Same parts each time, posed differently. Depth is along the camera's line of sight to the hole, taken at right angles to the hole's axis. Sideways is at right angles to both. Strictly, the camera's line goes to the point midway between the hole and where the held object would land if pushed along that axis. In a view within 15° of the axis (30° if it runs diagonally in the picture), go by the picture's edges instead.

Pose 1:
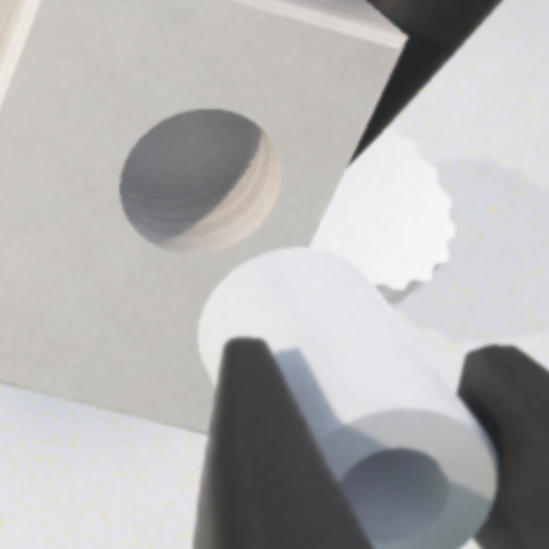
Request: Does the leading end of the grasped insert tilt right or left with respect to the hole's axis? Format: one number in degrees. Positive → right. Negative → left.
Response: 0.0
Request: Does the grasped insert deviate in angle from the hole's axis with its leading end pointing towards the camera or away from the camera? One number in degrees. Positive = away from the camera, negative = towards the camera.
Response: 0.0
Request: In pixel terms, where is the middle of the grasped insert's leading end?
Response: (289, 328)

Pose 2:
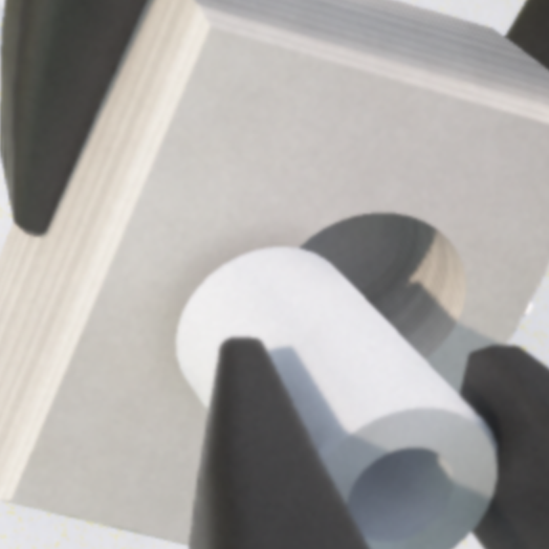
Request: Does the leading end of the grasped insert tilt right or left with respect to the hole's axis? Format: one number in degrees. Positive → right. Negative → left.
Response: -6.2
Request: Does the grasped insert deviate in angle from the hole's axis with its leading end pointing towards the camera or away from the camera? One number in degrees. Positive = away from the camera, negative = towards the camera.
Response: -4.7
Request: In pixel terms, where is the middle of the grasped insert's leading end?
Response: (264, 328)

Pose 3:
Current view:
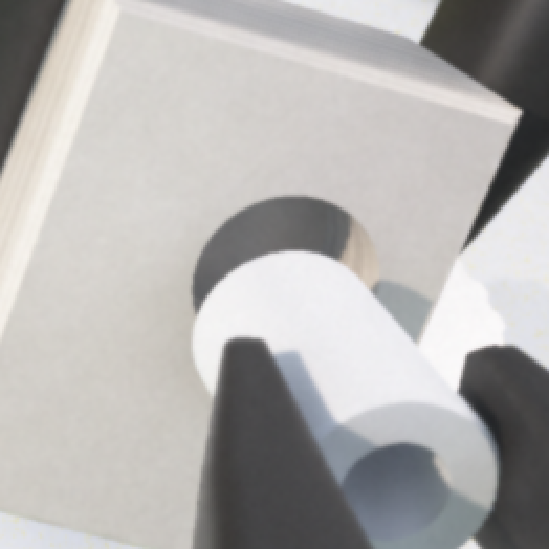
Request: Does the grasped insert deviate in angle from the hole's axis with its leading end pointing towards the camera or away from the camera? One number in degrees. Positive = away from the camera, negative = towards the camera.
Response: -3.1
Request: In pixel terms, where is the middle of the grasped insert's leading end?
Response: (283, 334)

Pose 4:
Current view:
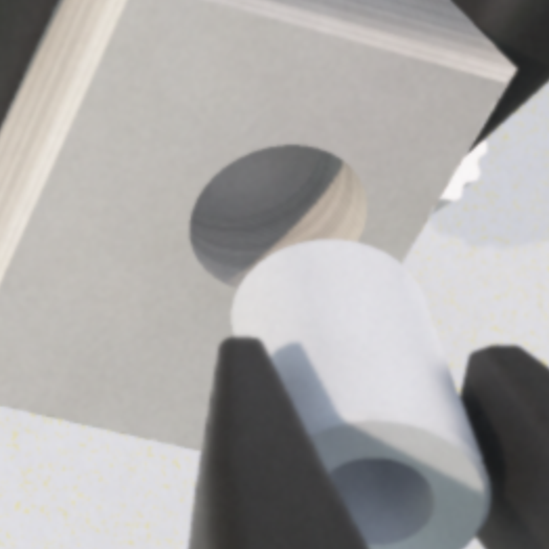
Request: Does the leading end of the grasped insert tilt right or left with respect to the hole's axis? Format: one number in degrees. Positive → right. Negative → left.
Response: 9.0
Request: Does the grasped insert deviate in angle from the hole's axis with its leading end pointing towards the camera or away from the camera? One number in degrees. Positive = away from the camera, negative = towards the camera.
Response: 6.7
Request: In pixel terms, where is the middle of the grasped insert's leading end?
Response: (327, 317)

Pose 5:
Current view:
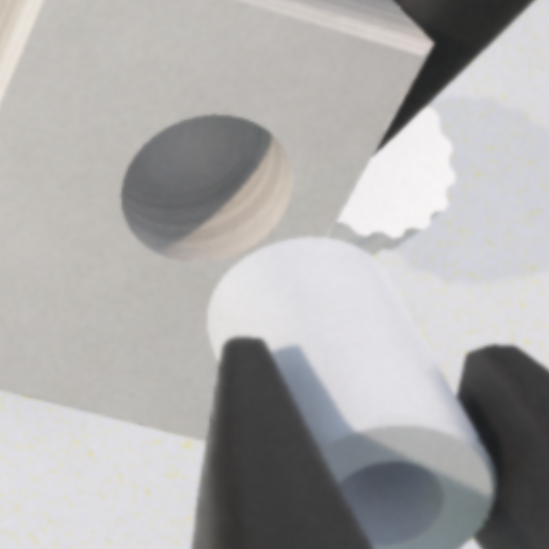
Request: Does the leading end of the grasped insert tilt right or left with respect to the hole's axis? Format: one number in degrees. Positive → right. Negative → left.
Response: 3.2
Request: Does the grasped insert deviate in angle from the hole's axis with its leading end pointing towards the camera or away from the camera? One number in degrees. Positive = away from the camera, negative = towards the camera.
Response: -0.6
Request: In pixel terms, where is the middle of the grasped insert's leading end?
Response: (300, 313)

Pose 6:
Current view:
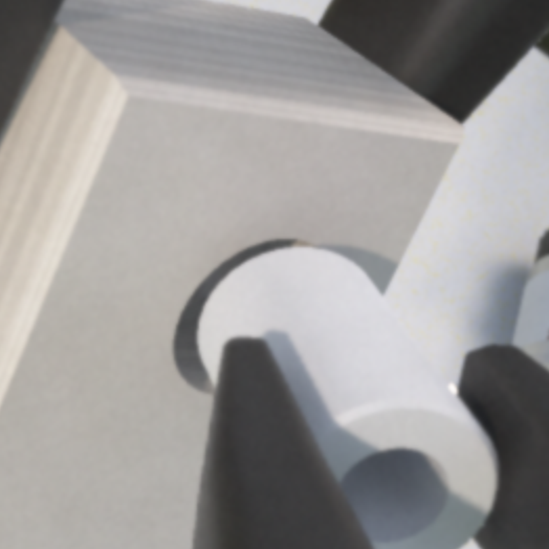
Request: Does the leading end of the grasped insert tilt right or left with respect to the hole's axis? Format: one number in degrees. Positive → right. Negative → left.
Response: 8.8
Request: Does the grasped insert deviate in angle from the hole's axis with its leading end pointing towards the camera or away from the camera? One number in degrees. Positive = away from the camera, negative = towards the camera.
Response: 16.1
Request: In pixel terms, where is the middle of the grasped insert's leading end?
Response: (289, 328)
